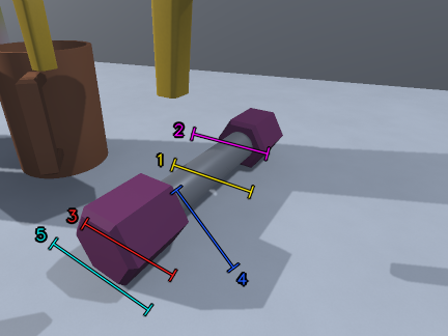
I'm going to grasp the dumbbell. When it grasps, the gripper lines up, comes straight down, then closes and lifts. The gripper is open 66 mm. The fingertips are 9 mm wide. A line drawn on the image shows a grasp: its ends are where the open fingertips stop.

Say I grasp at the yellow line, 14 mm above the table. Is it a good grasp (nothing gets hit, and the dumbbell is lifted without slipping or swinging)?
Yes
